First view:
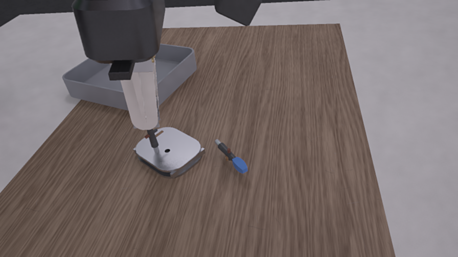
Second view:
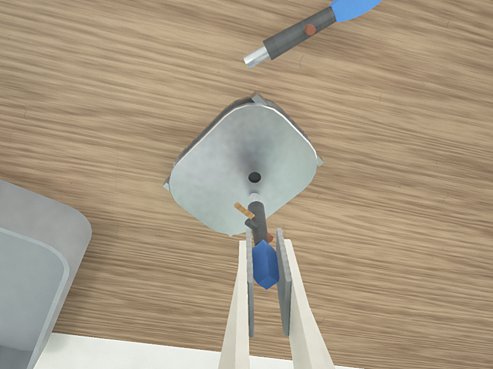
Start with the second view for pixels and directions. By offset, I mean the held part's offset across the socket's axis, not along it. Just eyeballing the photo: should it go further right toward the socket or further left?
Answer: It should go further right.
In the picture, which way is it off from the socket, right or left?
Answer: left
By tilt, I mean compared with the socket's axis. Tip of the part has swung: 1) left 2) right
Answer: 1
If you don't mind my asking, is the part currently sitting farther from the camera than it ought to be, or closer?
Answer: farther
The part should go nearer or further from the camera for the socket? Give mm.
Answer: Nearer, 11 mm.
